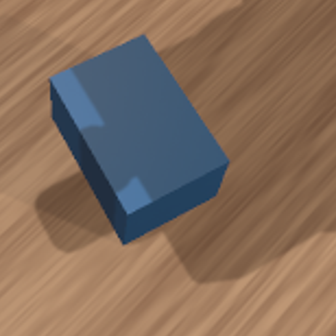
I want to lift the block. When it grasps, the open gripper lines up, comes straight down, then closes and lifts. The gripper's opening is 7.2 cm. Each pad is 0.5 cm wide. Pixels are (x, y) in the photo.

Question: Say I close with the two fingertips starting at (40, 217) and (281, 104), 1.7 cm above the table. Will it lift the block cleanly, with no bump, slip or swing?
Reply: Yes
